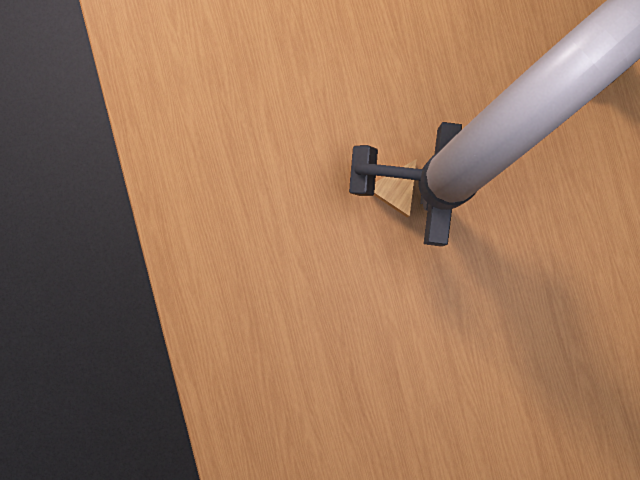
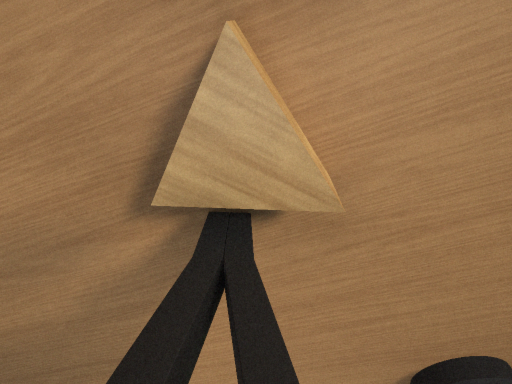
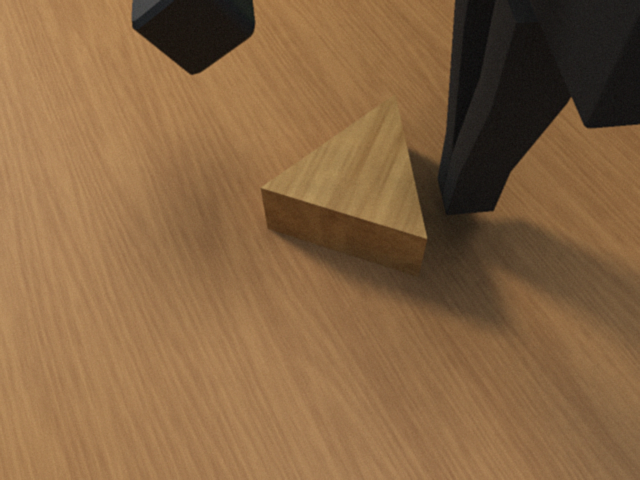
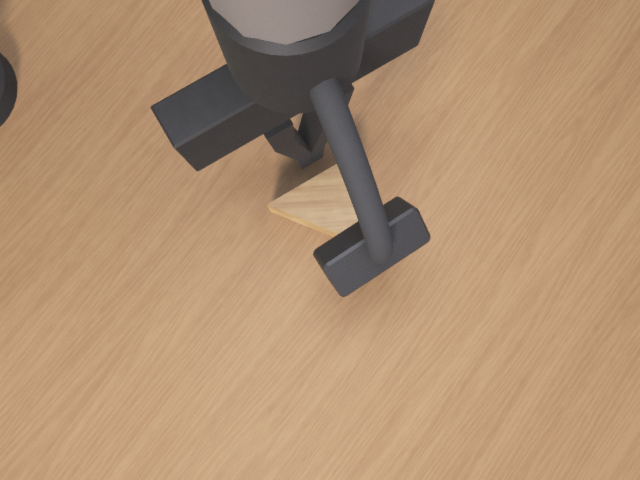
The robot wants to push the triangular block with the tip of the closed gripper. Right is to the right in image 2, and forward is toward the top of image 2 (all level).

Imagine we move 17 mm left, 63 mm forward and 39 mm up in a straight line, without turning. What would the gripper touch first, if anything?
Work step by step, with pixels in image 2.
Path of the gripper's tip: (230, 228) to (128, 137)
Height above the table: 15 mm to 55 mm
After 18 mm, a finger hits the triangular block at (215, 207).
Answer: The triangular block
